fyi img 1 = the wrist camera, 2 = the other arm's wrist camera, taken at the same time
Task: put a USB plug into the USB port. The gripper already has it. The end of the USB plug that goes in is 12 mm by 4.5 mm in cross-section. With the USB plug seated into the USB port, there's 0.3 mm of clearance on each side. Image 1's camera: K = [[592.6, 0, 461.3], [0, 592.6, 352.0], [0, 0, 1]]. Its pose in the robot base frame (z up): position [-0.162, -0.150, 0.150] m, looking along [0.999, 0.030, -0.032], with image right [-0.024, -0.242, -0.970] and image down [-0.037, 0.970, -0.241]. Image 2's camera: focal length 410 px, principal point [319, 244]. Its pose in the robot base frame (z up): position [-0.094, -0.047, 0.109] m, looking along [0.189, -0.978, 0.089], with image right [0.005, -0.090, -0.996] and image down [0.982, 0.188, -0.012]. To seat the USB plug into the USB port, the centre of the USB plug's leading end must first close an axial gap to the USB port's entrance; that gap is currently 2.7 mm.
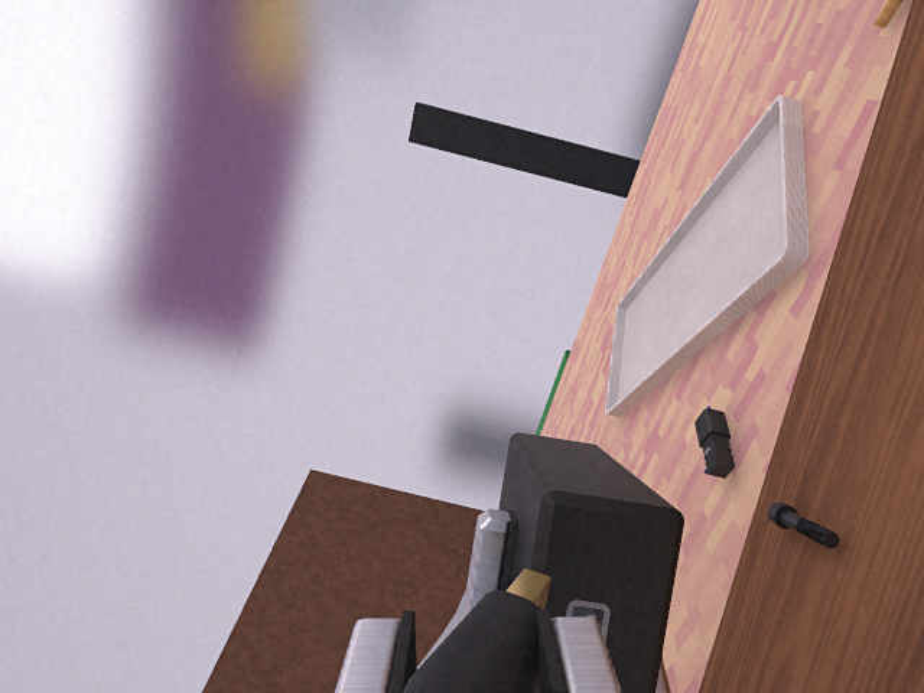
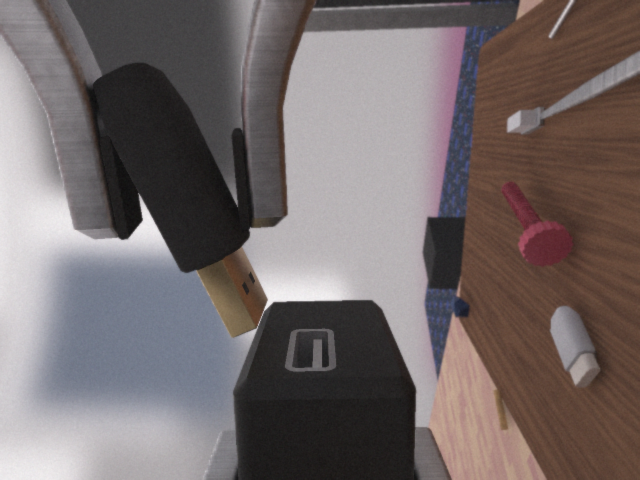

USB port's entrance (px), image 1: [583, 645]
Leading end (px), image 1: [531, 608]
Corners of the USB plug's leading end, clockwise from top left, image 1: [524, 567], [551, 576], [537, 648], [511, 638]
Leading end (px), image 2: [251, 318]
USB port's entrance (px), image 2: [311, 347]
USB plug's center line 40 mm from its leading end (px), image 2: [132, 84]
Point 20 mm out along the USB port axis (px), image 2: [308, 217]
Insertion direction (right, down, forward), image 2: [0.02, 0.98, 0.19]
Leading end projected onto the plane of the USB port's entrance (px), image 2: [252, 333]
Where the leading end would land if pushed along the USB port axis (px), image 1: [529, 600]
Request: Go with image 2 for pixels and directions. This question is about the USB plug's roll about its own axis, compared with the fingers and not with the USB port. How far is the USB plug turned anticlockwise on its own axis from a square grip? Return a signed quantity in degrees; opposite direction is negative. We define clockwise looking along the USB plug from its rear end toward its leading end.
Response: -12
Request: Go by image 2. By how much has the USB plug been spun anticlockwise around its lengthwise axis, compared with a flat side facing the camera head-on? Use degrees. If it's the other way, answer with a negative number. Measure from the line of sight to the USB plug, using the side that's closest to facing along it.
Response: -20
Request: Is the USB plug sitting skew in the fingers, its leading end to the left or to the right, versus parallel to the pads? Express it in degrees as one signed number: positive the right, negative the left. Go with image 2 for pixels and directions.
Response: 21
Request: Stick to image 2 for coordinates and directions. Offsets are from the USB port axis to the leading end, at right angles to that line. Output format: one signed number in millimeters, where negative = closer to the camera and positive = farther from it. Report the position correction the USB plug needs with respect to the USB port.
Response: -7.1
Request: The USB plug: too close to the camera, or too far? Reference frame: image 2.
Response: Too far
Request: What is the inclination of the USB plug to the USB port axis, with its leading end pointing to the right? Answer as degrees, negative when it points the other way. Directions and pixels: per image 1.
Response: 21
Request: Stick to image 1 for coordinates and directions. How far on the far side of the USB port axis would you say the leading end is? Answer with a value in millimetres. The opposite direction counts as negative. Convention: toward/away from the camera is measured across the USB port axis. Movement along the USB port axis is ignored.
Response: -10.0
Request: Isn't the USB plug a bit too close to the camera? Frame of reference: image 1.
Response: Yes
